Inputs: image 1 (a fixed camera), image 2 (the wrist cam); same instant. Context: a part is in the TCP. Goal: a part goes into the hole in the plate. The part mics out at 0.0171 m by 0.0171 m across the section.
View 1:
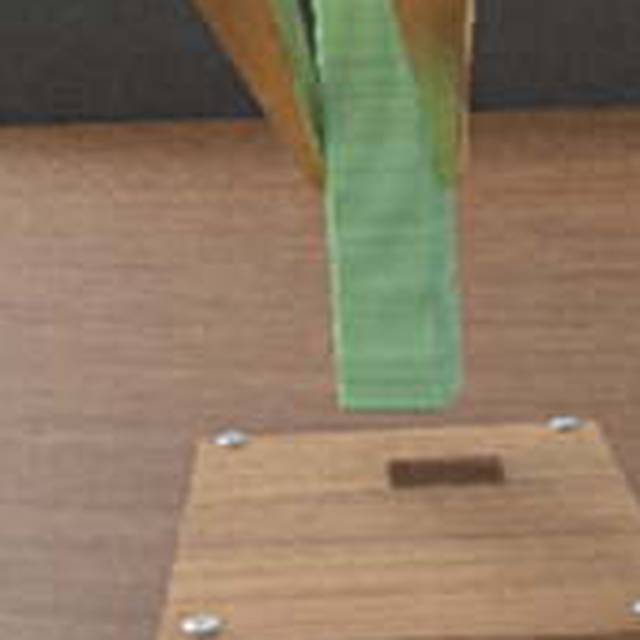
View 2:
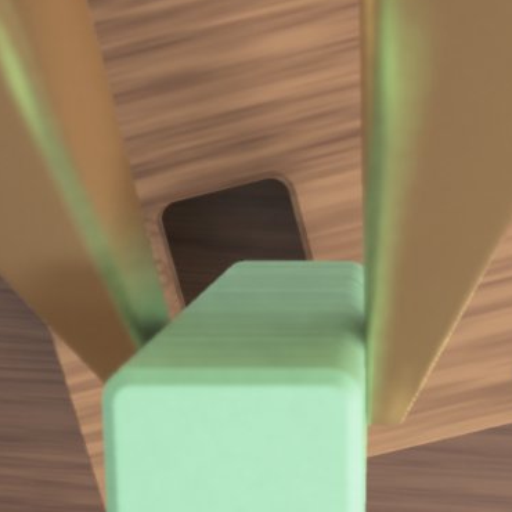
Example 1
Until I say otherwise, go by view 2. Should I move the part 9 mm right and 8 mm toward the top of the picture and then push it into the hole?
No. That move goes the wrong way. Roll the part 14° counterclockwise, as seen from its back end. Move the part 9 mm left and 8 mm toward the top of the picture. Then push it straight in.
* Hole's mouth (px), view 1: (449, 472)
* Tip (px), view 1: (402, 401)
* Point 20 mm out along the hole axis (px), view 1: (441, 346)
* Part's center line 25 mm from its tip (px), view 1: (392, 247)
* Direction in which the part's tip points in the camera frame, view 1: [0.07, 0.99, 0.09]
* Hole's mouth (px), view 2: (235, 257)
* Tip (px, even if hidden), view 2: (297, 330)
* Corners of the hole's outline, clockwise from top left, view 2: (151, 207), (283, 174), (318, 307), (188, 338)
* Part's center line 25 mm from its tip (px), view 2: (282, 369)
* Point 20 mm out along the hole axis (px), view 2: (215, 275)
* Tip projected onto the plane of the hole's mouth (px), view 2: (302, 318)
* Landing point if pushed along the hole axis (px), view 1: (405, 458)
